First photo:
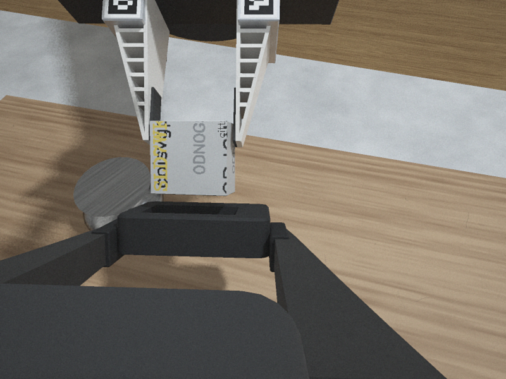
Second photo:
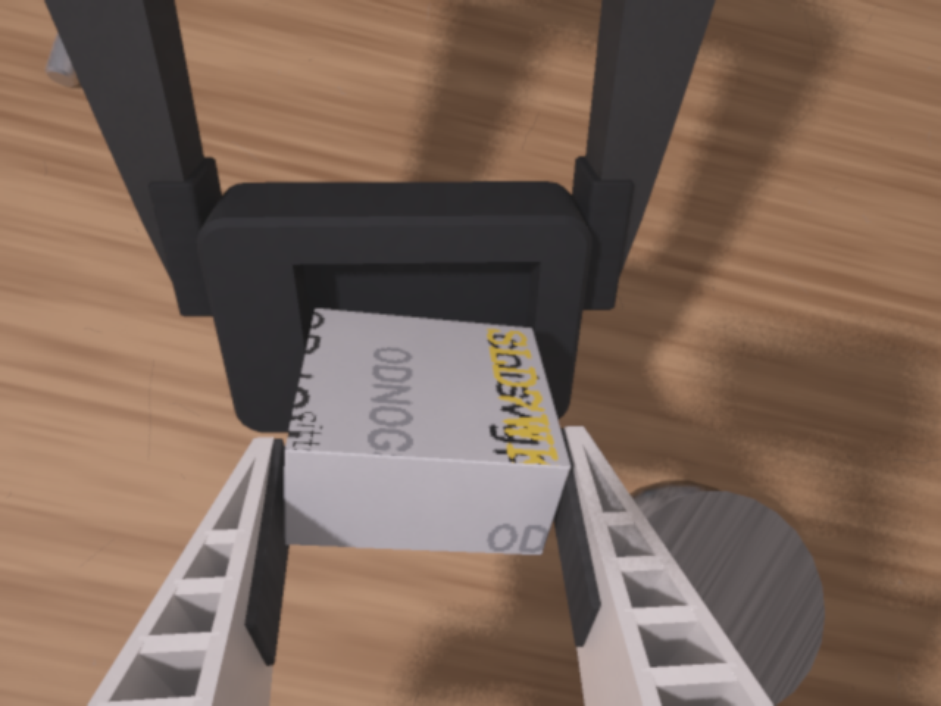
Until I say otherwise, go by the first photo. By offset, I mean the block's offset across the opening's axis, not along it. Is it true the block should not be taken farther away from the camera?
Yes

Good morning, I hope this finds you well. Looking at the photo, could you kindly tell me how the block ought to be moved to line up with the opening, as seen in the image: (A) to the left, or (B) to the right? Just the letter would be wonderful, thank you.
A

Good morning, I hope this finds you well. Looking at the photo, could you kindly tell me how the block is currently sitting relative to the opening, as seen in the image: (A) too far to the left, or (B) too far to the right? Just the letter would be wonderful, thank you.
B

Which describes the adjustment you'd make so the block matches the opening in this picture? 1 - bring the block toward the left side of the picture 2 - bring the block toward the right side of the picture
1
